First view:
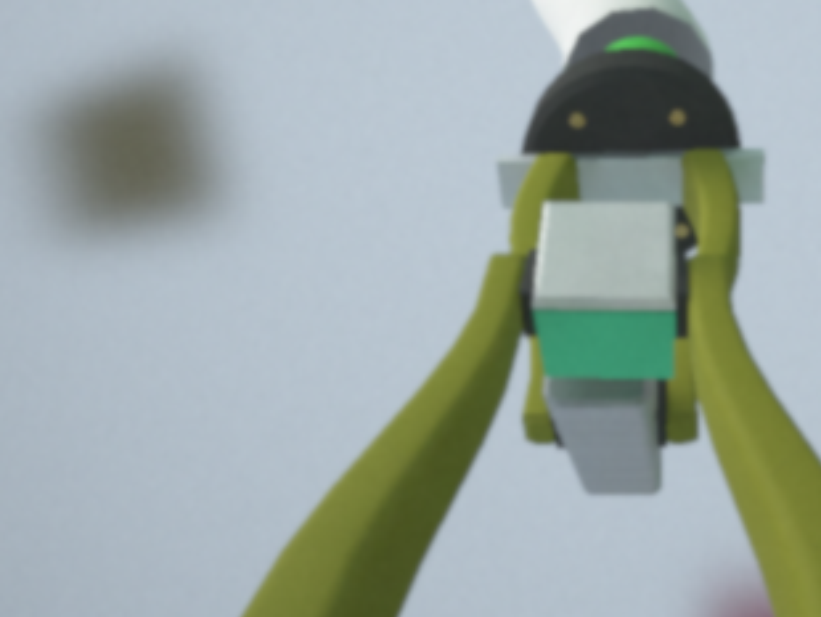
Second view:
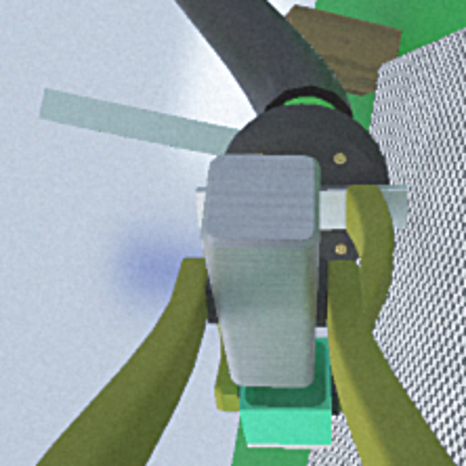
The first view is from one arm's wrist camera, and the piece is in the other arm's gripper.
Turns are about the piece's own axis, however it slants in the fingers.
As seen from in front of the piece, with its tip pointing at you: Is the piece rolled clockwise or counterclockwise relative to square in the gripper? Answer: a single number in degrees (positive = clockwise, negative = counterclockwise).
0
